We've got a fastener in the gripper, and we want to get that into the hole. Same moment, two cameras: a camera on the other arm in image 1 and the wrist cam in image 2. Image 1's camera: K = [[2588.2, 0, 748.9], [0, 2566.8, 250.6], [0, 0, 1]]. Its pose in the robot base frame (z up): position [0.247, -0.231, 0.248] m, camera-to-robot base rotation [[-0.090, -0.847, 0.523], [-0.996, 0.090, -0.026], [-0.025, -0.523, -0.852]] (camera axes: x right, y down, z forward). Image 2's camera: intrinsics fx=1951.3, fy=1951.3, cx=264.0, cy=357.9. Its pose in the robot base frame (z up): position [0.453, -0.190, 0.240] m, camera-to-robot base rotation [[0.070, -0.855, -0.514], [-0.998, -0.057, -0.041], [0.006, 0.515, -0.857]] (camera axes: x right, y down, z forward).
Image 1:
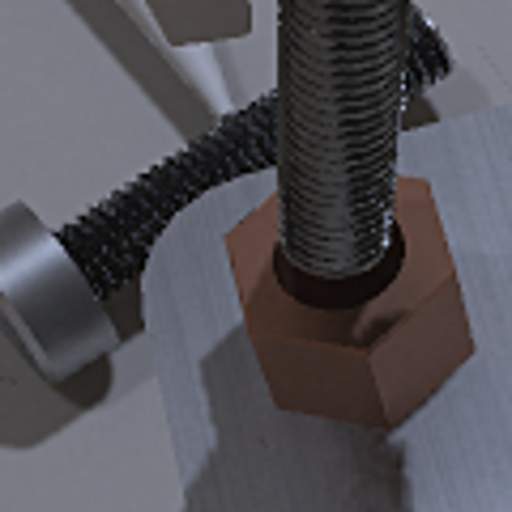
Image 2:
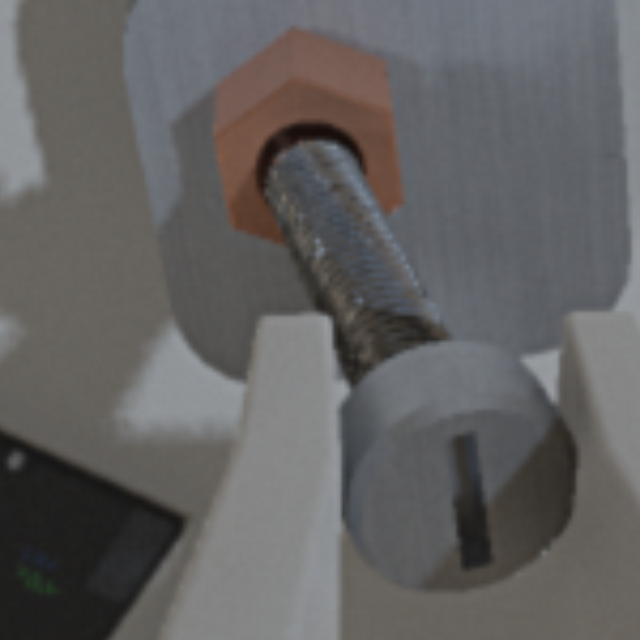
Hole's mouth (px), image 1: (338, 253)
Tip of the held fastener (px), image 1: (334, 233)
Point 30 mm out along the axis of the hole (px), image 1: (276, 50)
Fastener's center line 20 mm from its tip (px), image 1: (340, 95)
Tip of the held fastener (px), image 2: (312, 182)
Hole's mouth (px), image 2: (310, 171)
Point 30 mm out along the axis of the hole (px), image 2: (319, 316)
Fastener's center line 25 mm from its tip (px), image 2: (370, 301)
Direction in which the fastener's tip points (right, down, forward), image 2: [-0.19, -0.51, 0.84]
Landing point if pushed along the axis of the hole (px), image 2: (311, 170)
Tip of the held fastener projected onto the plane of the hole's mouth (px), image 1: (339, 251)
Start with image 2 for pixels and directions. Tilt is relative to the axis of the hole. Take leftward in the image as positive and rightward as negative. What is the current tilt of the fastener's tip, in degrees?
11°
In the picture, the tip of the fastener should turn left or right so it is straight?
right
